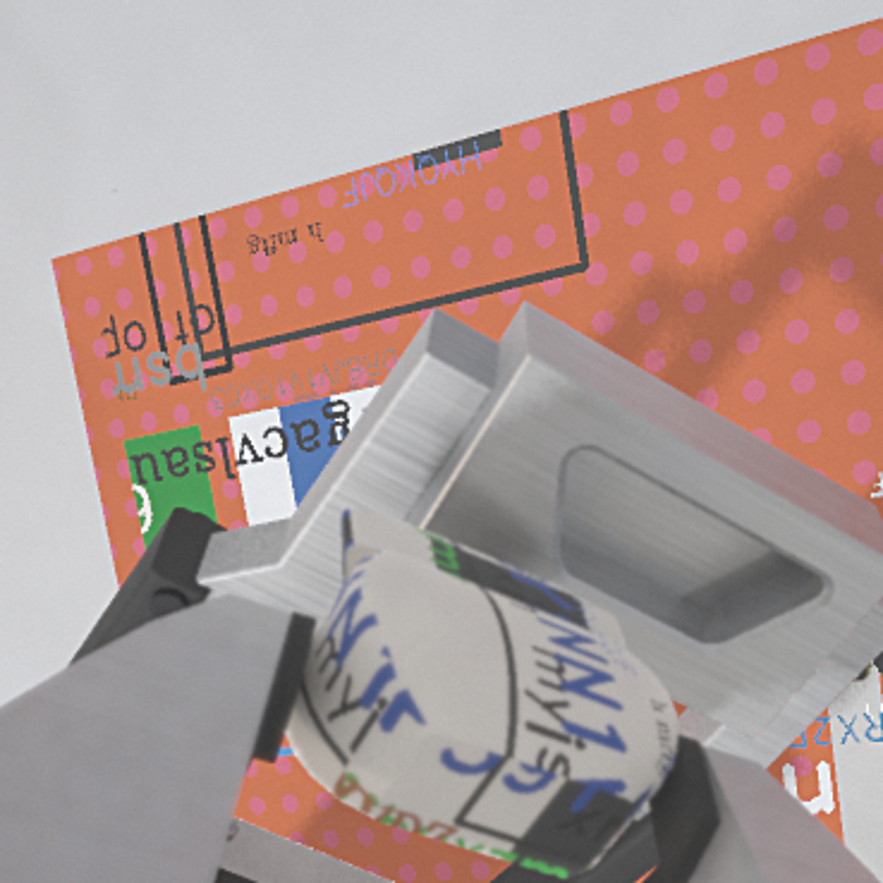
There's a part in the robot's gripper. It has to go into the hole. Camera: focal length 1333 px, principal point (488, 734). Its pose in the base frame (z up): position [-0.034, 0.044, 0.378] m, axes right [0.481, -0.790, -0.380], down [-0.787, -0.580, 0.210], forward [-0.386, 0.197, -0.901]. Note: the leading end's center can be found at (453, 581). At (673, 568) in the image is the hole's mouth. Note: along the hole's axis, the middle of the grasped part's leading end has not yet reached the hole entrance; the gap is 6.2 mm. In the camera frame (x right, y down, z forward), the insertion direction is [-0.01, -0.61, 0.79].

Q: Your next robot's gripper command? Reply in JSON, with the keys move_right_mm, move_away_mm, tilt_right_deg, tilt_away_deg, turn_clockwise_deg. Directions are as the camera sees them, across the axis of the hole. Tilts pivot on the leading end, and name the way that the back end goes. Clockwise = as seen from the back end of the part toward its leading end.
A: {"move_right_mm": 24.9, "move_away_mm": 5.4, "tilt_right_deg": -7, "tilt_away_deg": -4, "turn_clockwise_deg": 0}
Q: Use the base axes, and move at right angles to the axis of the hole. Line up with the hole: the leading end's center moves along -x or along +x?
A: +x
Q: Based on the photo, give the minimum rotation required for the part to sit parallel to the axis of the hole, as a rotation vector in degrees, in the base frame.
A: [-8, 0, -2]
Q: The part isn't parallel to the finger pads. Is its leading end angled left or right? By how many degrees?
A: left, 11.6°
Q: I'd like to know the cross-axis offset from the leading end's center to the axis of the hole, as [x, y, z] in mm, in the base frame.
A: [10.4, -20.7, -10.7]
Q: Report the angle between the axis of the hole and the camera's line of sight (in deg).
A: 31.6°
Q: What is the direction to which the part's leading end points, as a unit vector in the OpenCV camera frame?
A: [-0.15, -0.65, 0.75]
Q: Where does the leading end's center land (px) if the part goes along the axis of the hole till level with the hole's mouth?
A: (454, 552)
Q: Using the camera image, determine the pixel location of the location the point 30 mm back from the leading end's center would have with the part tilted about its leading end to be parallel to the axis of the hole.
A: (450, 748)
